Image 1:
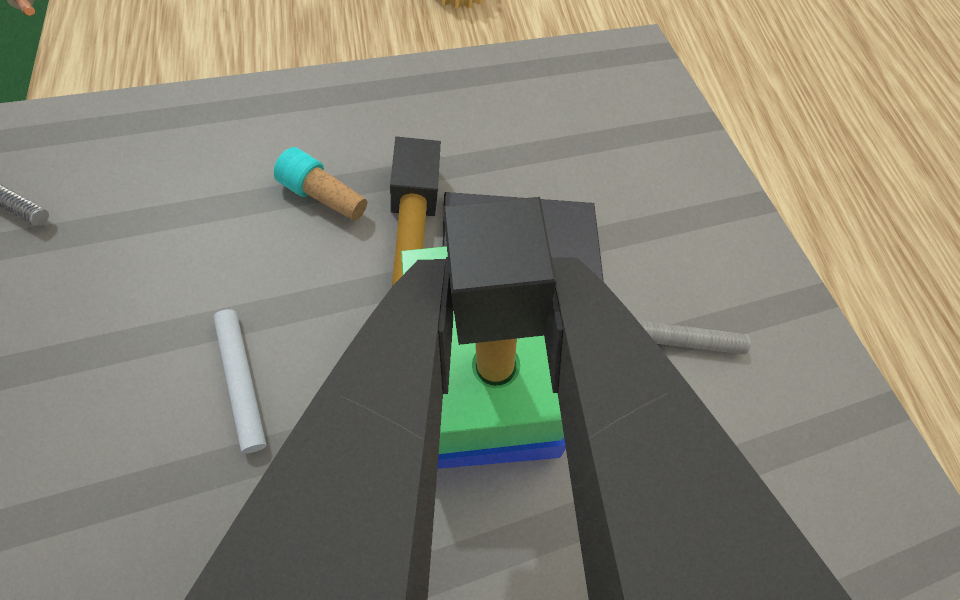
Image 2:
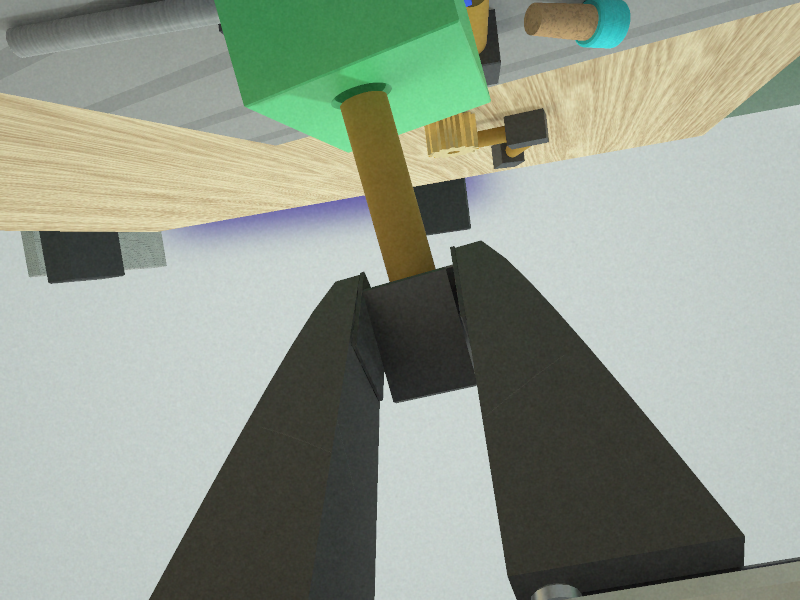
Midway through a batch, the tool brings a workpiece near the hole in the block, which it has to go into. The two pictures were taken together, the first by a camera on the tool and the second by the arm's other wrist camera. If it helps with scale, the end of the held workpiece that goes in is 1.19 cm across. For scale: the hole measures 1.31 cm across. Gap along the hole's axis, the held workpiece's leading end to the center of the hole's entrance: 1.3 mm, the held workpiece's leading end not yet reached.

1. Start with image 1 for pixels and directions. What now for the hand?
It's lined up and straight, so slide it straight in.
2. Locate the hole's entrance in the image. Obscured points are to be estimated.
[496, 364]
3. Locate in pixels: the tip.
[495, 363]
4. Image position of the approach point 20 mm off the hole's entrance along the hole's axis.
[496, 341]
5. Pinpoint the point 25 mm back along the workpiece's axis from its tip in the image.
[496, 332]
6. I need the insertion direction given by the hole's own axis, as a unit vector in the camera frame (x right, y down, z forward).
[0.02, 0.44, 0.90]
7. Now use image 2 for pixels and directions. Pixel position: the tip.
[363, 101]
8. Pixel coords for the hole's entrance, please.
[361, 96]
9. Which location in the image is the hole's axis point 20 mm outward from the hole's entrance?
[383, 175]
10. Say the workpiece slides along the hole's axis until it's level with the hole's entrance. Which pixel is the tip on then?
[362, 96]
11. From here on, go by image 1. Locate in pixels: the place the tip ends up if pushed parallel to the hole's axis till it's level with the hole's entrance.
[495, 364]
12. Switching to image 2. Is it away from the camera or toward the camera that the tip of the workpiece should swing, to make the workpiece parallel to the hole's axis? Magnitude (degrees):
0°
